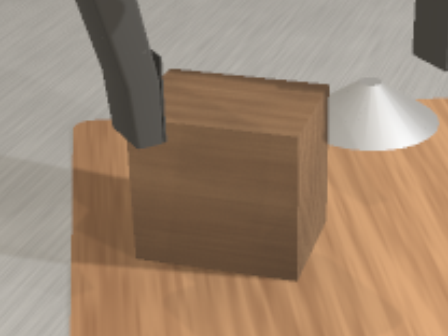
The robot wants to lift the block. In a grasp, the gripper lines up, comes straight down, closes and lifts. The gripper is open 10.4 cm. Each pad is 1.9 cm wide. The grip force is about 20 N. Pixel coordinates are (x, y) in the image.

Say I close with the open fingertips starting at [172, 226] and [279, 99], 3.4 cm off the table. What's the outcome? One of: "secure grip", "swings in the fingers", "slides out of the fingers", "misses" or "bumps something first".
secure grip
